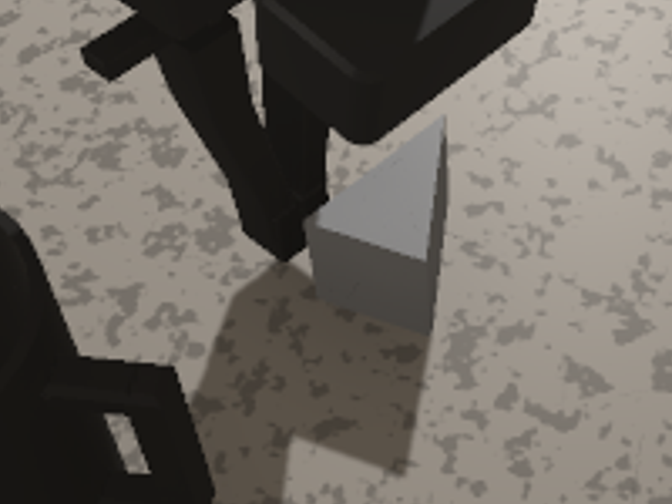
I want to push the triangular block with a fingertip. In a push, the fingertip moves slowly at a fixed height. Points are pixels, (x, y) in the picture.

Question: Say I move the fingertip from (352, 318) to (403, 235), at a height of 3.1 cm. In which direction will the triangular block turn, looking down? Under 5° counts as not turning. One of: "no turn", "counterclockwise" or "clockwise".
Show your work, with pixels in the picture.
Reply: In the picture, it goes mostly up.
The center of mass is at (396, 236). Projected to the push's height, it's at (393, 207).
The push's line passes right of the center of mass.
Pushing up, right of the center of mass, turns it counterclockwise.
Answer: counterclockwise
